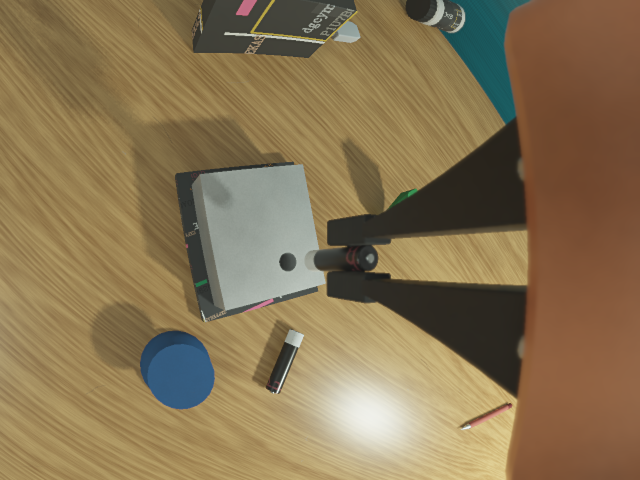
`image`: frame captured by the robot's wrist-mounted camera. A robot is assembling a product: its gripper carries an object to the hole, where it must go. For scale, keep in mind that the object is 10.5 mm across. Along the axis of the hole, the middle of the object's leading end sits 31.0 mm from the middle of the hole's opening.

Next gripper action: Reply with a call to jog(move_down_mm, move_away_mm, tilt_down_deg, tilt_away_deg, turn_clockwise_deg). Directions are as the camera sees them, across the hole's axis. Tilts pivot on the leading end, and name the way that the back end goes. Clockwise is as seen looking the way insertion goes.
jog(0.0, 0.7, 0, 0, 0)
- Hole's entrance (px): (287, 262)
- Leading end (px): (313, 260)
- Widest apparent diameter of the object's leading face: 20 px
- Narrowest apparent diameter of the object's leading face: 18 px
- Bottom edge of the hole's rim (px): (288, 271)
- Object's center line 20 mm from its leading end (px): (335, 259)
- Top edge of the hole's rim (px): (287, 252)
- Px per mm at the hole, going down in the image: 1.7
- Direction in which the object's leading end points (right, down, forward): [-0.51, 0.08, 0.86]
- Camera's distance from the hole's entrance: 20.1 cm
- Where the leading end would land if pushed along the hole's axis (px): (286, 262)
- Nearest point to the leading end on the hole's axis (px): (314, 260)
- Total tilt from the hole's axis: 0.0 degrees
